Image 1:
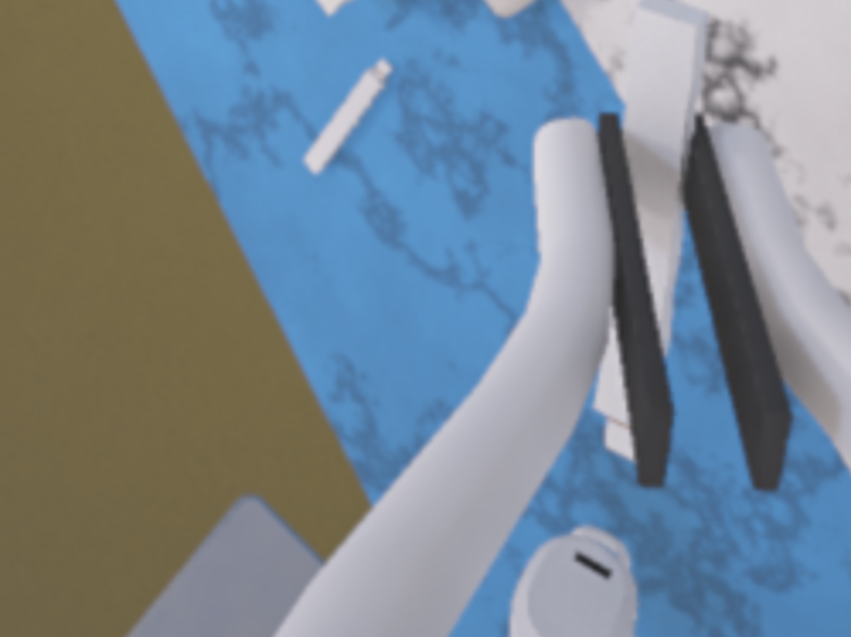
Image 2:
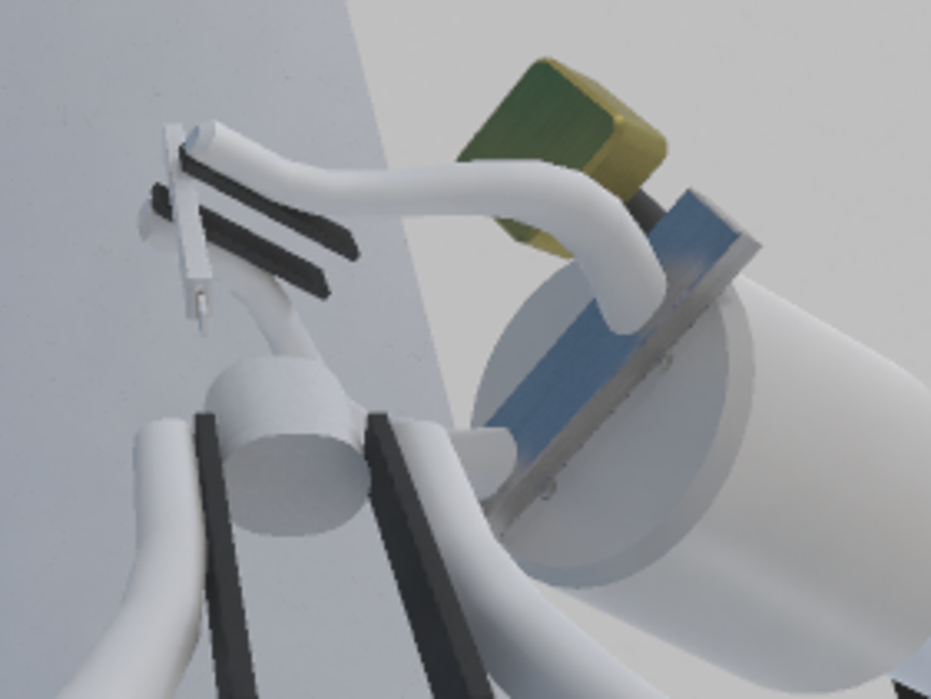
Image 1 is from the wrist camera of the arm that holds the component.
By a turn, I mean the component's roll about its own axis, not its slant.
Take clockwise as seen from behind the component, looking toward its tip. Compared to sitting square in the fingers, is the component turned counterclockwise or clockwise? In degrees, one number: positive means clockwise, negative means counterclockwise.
31
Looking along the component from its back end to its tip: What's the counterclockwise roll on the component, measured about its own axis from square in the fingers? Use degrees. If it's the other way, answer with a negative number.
-31
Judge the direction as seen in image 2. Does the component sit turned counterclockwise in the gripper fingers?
yes
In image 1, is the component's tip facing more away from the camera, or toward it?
away
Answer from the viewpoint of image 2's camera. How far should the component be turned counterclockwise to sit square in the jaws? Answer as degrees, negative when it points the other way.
-31
